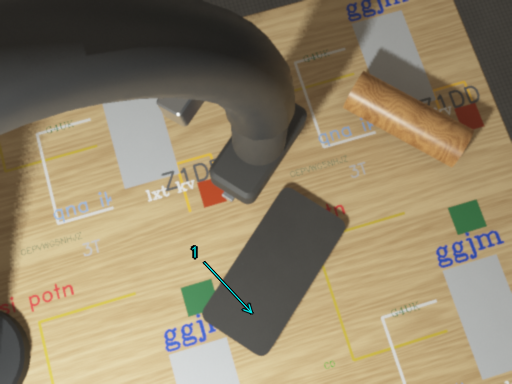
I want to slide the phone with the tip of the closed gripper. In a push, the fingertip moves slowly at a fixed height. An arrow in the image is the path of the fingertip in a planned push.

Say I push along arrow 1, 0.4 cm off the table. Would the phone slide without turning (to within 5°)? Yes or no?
No
